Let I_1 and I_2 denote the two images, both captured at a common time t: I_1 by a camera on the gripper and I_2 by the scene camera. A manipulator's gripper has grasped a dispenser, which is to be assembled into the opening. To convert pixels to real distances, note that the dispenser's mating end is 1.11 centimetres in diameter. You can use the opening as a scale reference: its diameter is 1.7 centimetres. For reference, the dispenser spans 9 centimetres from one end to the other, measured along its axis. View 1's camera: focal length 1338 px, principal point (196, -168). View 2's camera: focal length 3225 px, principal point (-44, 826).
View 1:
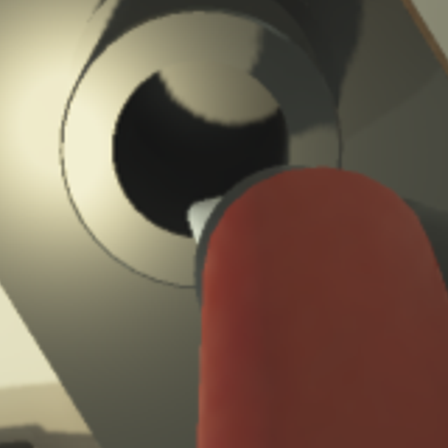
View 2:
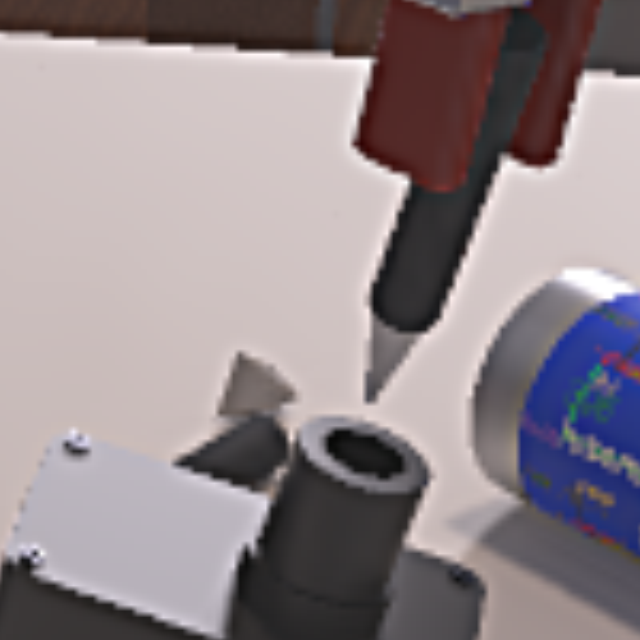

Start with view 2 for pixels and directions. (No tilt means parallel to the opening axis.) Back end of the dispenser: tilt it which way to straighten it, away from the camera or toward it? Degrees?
Away from the camera, 17°
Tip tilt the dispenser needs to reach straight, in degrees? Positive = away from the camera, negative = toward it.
-17°
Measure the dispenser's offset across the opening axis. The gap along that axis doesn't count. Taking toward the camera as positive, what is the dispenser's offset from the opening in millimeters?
-1.4 mm
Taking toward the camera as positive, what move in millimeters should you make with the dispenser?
1.4 mm
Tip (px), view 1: (200, 215)
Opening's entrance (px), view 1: (200, 149)
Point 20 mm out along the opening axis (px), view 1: (197, 210)
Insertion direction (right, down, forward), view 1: [0.01, -0.01, 1.00]
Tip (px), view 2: (369, 399)
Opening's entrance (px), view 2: (364, 453)
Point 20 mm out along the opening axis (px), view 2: (399, 364)
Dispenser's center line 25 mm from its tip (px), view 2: (404, 305)
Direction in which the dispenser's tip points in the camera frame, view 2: [-0.16, 0.58, 0.80]
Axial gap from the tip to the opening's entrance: 1.03 cm
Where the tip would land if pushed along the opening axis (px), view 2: (351, 445)
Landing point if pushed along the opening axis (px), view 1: (202, 183)
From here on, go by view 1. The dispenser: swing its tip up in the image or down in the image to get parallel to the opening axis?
Up
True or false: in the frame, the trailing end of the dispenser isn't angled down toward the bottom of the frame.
True
